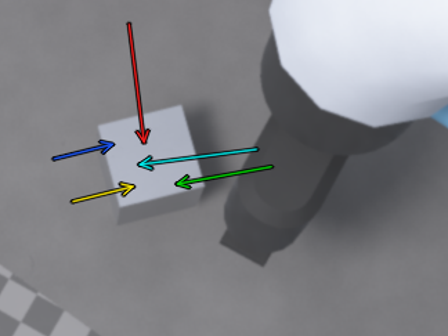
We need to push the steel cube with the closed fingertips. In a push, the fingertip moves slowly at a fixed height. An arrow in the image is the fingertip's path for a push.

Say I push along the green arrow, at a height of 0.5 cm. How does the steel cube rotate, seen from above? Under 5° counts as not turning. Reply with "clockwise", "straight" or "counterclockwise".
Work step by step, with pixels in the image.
The push goes from [271, 166] to [177, 183].
In the image, it goes mostly left.
The center of mass is at [148, 166]. Projected to the push's height, it's at [146, 174].
The push's line passes below the center of mass.
Pushing left, below the center of mass, turns it clockwise.
Answer: clockwise
